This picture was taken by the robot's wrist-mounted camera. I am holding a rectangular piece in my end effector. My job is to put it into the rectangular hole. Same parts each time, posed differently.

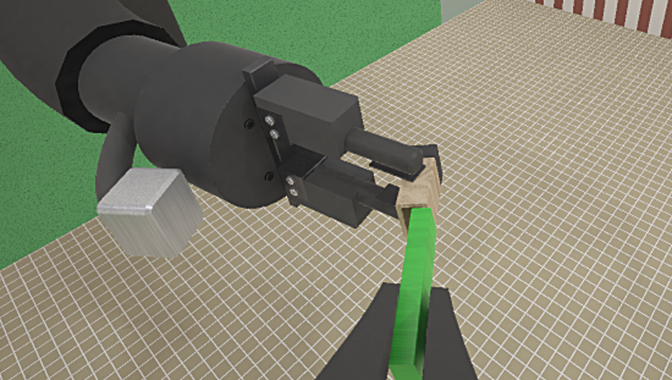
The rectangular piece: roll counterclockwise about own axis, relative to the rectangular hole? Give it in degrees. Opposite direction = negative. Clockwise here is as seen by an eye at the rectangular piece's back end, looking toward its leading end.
1

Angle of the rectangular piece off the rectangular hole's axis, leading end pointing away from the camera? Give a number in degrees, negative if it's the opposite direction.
-3

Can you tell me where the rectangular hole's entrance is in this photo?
(415,220)

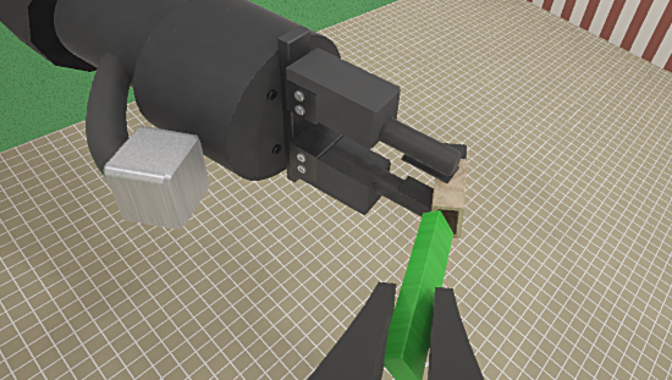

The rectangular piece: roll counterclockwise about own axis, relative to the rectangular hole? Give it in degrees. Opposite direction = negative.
29

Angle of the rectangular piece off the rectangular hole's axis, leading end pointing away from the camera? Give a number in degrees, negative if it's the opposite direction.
3

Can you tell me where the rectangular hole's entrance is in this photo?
(446,222)

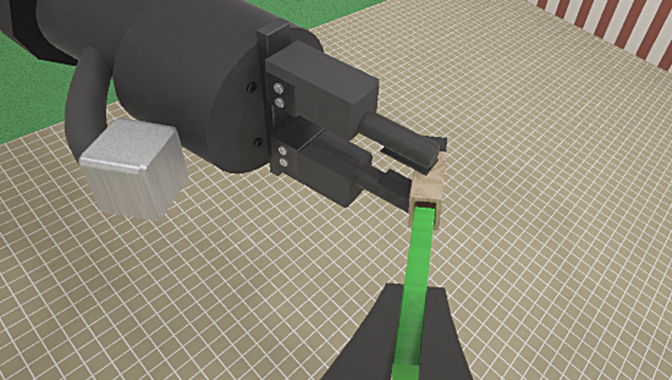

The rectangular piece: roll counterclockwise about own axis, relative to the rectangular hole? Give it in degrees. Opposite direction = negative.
0

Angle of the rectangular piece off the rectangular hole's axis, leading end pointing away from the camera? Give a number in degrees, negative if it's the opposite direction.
0

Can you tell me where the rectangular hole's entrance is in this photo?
(424,214)

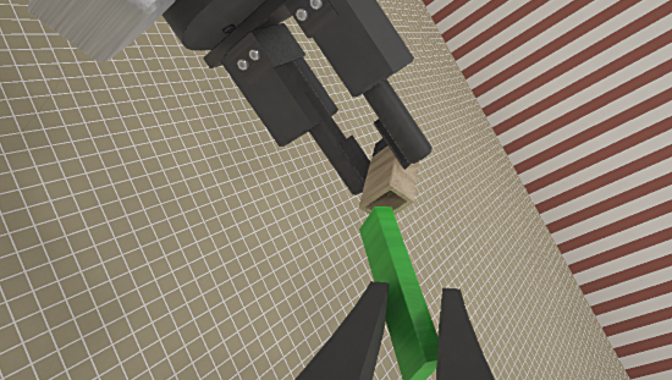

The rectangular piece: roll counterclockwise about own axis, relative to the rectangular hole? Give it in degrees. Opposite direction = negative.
14

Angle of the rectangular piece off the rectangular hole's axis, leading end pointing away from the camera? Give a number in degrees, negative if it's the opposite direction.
-1

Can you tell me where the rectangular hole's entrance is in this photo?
(385,204)

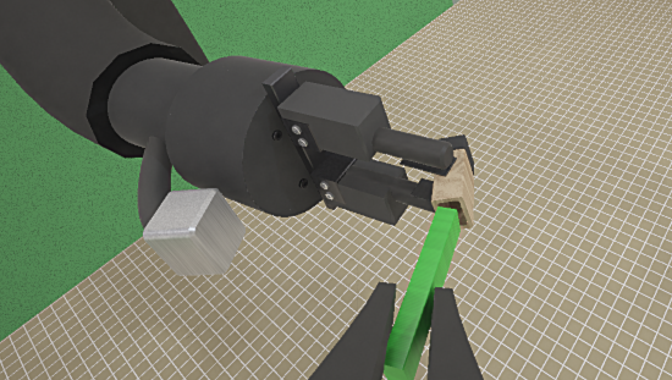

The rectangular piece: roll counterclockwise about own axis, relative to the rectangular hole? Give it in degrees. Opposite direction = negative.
-8

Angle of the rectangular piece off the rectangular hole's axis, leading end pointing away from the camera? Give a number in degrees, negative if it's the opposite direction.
-5

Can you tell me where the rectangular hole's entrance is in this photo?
(452,214)

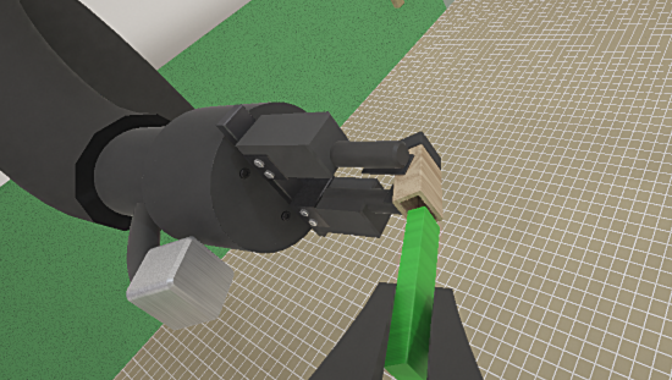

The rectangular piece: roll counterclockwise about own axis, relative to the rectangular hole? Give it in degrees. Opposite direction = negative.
-3

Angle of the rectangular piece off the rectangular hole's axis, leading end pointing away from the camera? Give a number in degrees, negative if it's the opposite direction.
-2

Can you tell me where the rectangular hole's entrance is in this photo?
(418,210)

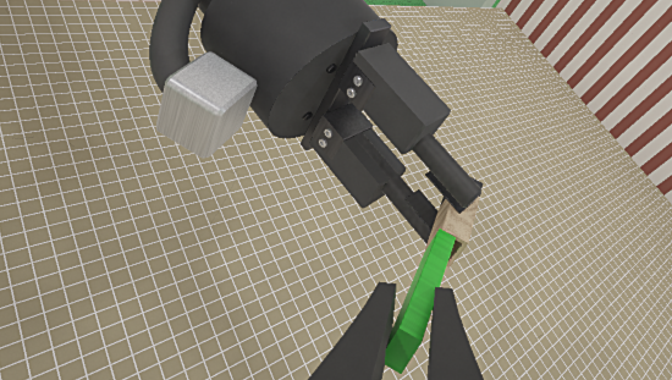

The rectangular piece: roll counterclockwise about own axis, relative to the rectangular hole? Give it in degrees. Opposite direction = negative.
1

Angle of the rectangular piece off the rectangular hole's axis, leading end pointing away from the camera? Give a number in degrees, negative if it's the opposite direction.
18

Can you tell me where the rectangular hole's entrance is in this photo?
(445,248)
